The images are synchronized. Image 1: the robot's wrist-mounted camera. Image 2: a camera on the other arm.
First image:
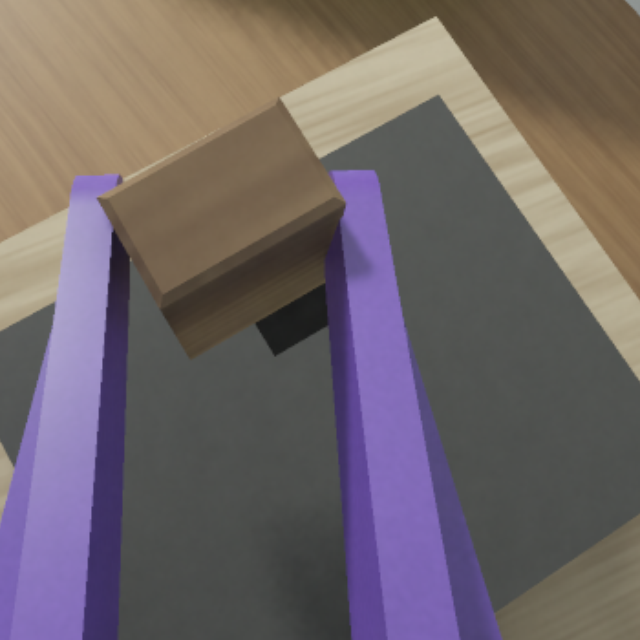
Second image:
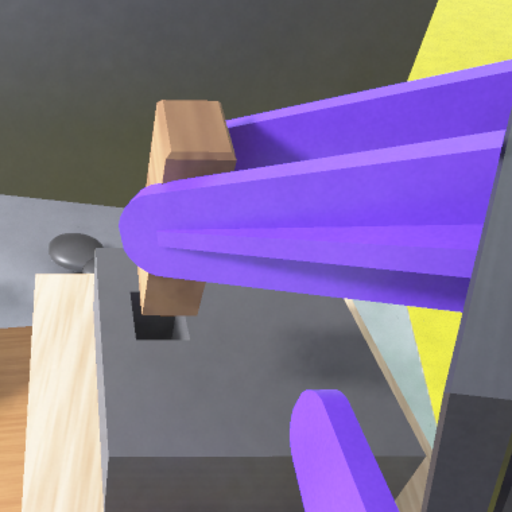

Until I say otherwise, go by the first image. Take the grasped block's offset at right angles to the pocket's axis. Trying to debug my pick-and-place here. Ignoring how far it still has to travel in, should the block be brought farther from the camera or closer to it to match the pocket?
Farther

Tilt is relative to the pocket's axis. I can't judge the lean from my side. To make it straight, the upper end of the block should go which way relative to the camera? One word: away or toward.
away

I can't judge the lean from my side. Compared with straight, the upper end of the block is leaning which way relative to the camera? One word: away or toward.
toward

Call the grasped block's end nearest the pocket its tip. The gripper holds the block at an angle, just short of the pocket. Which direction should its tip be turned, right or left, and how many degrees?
Left, 4 degrees

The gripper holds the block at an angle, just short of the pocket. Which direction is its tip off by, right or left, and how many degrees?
Right, 4 degrees

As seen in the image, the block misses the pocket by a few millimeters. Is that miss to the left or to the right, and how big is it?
To the left, 10 mm

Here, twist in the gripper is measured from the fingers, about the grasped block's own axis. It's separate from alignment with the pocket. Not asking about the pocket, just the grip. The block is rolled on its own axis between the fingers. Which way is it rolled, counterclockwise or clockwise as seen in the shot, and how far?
Counterclockwise, 29°
